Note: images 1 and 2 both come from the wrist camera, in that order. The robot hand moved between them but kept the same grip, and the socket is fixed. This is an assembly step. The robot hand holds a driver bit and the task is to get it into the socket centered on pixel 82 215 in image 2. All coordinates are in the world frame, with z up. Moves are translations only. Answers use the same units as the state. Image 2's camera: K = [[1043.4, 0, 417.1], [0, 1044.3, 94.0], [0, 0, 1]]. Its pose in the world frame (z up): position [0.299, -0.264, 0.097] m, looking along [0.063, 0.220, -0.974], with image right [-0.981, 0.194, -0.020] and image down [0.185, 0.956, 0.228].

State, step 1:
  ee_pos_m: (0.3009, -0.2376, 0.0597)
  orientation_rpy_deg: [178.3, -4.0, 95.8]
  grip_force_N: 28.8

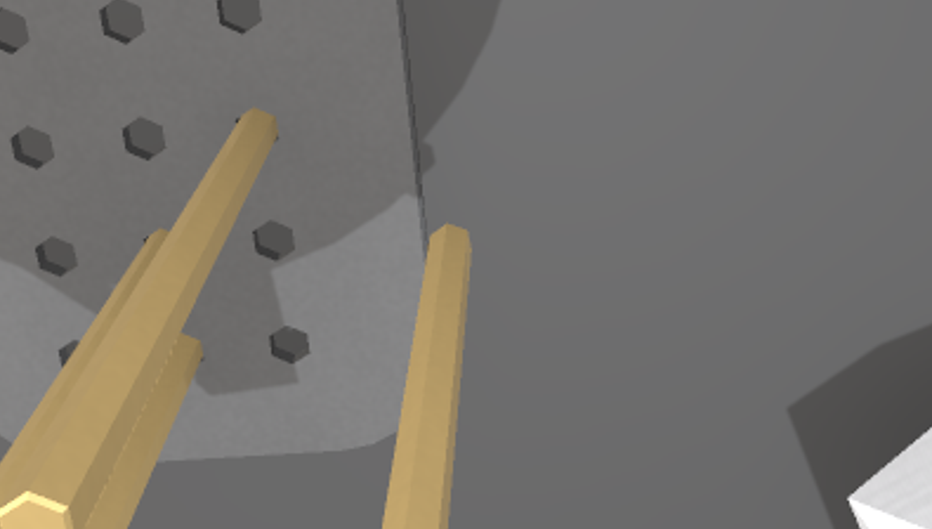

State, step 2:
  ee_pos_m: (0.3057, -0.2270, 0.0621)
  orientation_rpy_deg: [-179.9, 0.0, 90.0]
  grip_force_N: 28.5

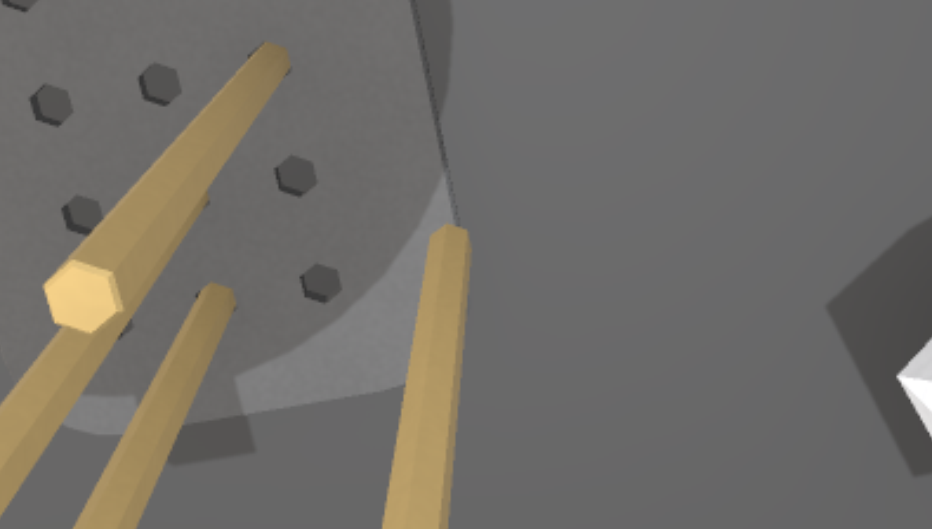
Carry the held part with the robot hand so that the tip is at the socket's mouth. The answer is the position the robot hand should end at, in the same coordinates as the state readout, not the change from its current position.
(0.3400, -0.2319, 0.0512)

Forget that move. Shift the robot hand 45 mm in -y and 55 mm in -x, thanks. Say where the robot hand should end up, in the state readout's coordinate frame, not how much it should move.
(0.2507, -0.2720, 0.0621)

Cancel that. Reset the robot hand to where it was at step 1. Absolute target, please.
(0.3009, -0.2376, 0.0597)
